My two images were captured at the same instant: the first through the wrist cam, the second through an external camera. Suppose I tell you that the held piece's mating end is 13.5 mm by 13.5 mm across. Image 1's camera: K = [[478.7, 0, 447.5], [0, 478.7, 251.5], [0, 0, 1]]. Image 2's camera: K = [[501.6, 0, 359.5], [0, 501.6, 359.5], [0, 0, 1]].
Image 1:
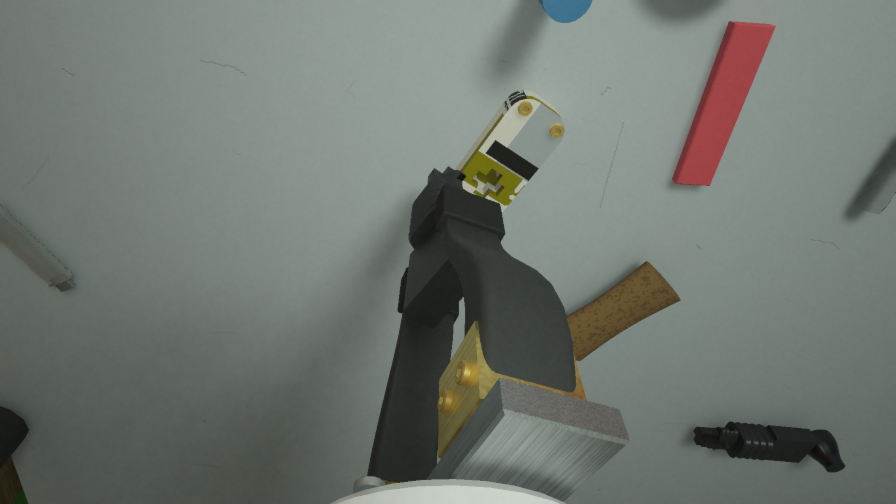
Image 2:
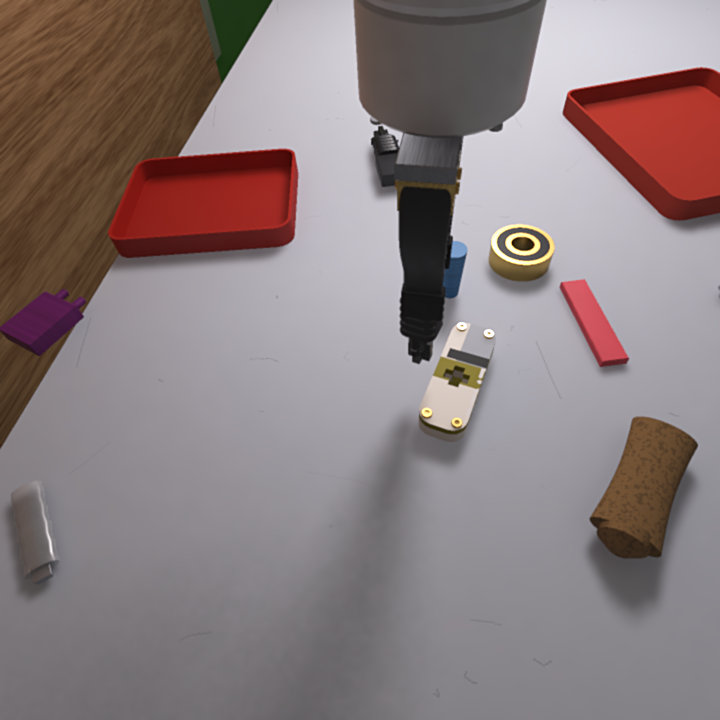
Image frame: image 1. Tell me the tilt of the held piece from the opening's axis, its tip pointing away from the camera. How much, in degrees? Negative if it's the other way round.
2

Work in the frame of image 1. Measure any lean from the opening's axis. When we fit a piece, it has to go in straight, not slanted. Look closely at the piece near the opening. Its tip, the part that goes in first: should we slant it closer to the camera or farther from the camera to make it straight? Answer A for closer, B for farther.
A

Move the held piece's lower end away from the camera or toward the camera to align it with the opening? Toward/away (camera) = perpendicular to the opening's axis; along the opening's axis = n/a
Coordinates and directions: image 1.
Away

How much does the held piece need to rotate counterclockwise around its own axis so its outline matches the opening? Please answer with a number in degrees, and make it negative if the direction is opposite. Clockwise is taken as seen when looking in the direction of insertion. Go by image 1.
3

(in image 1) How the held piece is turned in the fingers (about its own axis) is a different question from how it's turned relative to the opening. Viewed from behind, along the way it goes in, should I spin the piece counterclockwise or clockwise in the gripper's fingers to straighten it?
counterclockwise

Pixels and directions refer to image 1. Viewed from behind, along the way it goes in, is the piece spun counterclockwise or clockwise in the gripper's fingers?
clockwise
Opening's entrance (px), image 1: (487, 184)
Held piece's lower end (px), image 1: (443, 179)
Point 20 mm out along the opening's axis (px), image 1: (491, 204)
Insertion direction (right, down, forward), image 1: [0.00, -0.57, 0.82]
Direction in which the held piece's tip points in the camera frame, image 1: [0.00, -0.54, 0.84]
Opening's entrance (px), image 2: (456, 376)
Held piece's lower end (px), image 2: (420, 355)
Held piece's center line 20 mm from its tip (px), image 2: (421, 333)
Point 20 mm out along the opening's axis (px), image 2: (459, 356)
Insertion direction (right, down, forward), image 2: [0.06, 0.61, 0.79]
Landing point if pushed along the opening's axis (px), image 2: (419, 370)
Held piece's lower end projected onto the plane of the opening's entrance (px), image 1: (443, 166)
